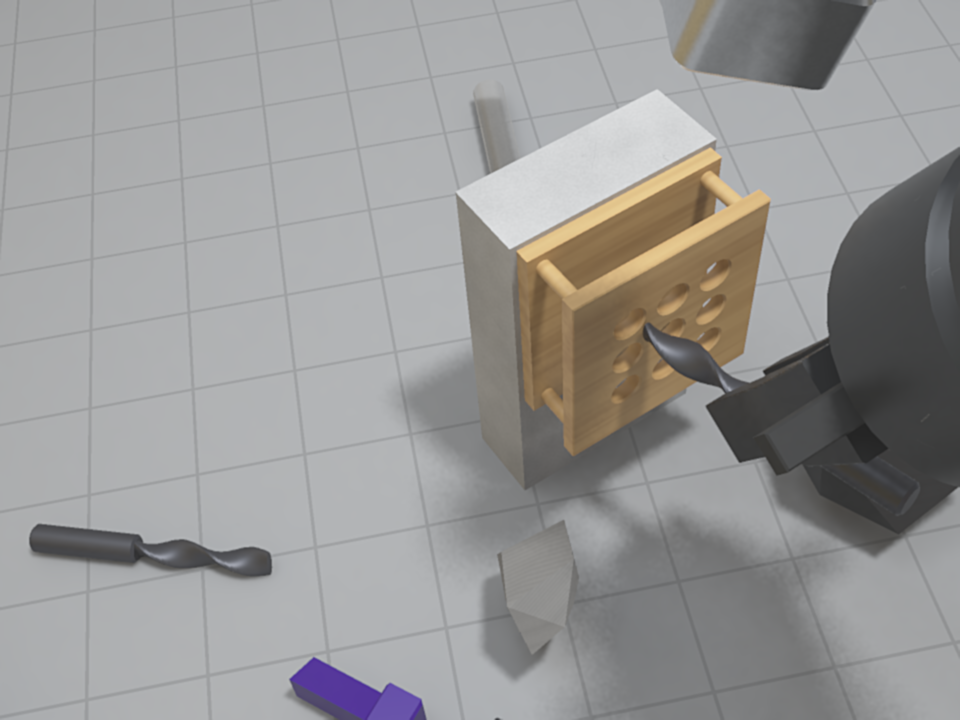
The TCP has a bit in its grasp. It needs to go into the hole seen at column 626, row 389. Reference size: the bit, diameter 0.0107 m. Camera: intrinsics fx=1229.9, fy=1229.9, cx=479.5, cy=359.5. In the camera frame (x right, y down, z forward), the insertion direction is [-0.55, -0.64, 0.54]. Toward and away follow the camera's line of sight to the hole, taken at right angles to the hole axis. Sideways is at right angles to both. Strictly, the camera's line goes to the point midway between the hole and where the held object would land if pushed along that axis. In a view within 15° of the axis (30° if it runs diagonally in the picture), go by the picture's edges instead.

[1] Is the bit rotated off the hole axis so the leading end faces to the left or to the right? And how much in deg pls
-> 12° left
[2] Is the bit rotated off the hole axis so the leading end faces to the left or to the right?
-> left
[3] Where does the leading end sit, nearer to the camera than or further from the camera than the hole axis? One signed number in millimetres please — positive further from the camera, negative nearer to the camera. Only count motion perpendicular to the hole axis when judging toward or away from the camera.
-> -20.9
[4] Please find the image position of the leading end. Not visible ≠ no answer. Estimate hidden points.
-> [648, 332]
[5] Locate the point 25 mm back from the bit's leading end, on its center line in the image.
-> [714, 374]
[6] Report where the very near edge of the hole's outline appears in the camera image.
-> [620, 383]
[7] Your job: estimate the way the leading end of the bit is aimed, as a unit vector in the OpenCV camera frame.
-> [-0.70, -0.51, 0.50]
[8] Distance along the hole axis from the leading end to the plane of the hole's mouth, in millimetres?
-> 1.7 mm
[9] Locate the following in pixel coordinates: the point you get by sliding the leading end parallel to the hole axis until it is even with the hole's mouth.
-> [644, 328]
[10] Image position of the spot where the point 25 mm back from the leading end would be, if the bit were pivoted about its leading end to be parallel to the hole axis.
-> [701, 386]
